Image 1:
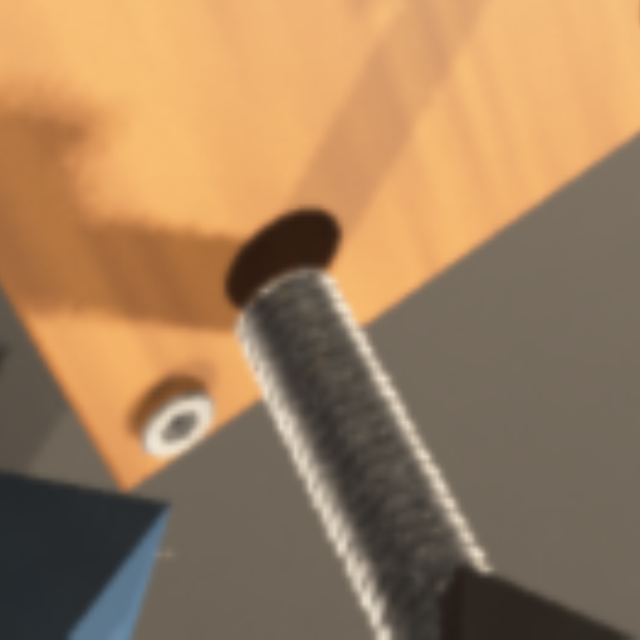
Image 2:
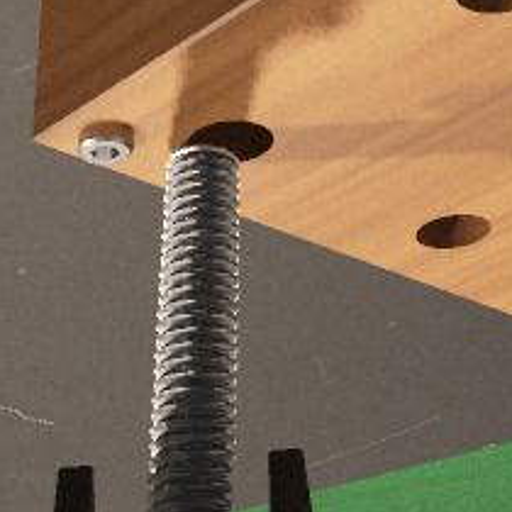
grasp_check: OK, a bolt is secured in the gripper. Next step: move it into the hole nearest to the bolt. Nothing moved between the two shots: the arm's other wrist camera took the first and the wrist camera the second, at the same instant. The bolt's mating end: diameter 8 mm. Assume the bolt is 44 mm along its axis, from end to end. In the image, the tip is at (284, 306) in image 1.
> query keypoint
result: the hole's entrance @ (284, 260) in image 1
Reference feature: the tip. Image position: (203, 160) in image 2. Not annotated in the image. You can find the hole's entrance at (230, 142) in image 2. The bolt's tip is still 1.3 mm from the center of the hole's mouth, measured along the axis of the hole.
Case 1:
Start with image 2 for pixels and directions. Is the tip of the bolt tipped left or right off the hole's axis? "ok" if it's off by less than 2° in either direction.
right
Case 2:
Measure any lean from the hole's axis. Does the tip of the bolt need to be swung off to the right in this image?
No.
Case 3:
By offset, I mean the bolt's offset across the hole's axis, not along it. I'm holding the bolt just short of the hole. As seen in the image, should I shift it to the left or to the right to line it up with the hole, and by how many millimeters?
To the right, 3.0 mm
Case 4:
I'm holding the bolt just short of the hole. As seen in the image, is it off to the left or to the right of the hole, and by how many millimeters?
To the left, 3.0 mm
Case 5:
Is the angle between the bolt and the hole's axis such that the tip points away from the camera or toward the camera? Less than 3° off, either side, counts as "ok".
ok
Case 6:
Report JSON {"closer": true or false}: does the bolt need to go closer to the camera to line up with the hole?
{"closer": true}
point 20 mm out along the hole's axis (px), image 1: (413, 471)
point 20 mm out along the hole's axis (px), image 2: (240, 341)
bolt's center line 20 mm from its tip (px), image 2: (195, 362)
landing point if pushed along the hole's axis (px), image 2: (203, 148)
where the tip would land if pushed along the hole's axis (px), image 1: (276, 293)
